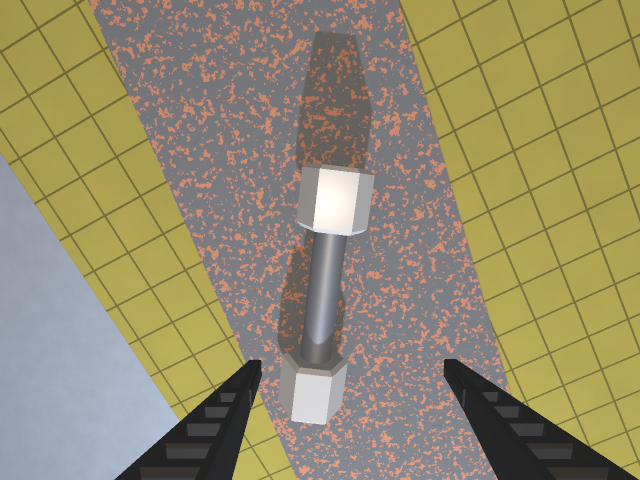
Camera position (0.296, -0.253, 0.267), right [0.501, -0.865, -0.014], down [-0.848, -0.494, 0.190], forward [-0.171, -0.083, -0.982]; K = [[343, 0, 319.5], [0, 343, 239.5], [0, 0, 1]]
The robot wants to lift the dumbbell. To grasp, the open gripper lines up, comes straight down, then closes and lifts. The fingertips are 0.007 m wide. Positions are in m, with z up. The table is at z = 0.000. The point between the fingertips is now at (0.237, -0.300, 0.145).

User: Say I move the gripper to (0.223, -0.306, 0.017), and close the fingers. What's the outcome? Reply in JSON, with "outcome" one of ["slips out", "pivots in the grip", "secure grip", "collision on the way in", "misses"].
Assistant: {"outcome": "secure grip"}

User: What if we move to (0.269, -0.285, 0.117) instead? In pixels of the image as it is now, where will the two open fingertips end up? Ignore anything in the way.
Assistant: (276, 263) and (433, 261)

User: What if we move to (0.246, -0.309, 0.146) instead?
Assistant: (292, 361) and (477, 360)

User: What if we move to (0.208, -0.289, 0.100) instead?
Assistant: (232, 354) and (365, 354)

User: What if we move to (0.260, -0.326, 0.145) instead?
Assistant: (349, 351) and (534, 350)

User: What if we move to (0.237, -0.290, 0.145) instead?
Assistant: (239, 356) and (422, 355)

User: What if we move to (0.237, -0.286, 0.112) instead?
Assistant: (248, 316) and (396, 315)

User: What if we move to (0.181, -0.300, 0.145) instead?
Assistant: (198, 472) and (367, 473)

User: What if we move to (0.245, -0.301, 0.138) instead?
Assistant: (276, 342) and (450, 342)
